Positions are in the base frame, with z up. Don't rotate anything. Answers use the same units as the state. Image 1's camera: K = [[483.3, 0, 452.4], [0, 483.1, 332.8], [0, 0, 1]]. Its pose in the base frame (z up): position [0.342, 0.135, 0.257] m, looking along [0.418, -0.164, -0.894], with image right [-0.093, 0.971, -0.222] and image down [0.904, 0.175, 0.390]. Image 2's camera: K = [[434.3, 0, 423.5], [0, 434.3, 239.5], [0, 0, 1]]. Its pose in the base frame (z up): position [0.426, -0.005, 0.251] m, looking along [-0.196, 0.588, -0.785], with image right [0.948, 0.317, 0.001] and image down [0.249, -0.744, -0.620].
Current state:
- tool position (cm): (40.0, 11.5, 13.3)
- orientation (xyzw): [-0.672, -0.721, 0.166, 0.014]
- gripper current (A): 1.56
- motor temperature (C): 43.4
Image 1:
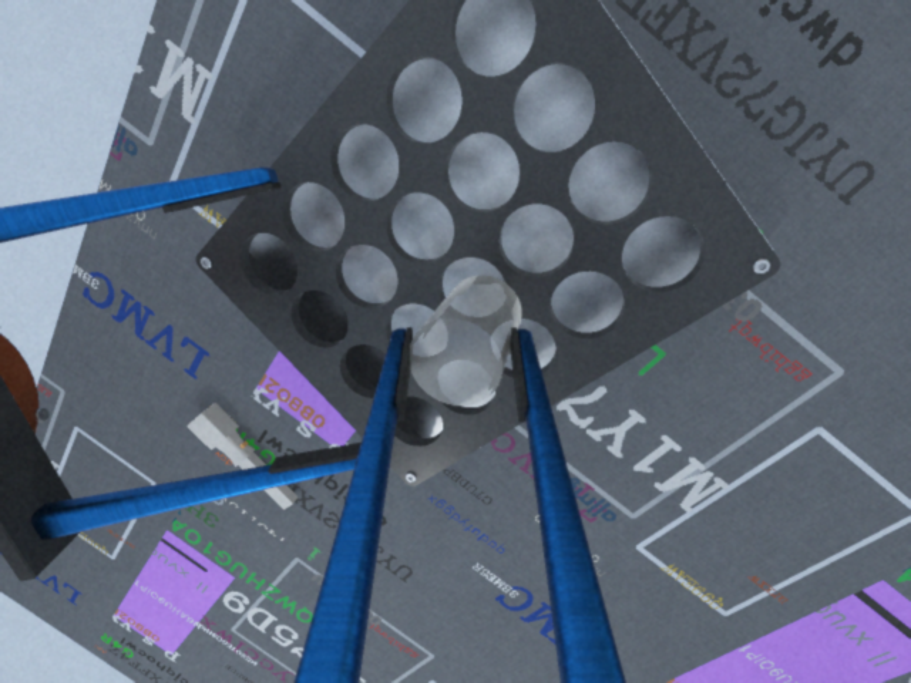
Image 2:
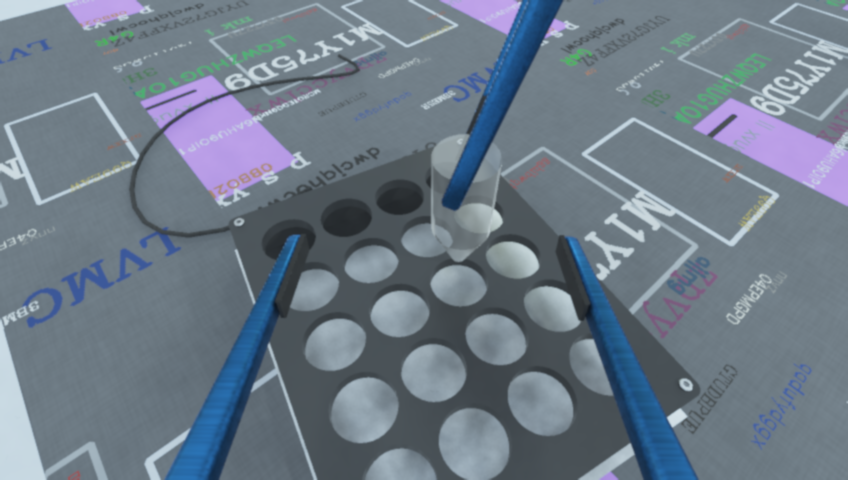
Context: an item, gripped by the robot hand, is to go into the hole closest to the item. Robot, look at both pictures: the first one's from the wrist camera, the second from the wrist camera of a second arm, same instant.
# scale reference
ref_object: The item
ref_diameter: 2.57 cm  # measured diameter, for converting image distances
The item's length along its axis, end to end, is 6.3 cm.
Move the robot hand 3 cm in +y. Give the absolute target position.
(40.0, 14.5, 13.3)
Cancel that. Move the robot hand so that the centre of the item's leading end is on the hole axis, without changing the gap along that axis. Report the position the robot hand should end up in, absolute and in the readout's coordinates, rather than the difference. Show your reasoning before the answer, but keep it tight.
Now at (40.0, 11.5, 13.3)
Move by (0.4, -1.0, 0.0)
x: 40.0 + 0.4 = 40.4
y: 11.5 - 1.0 = 10.5
z: 13.3 + 0.0 = 13.3
Answer: (40.4, 10.5, 13.3)
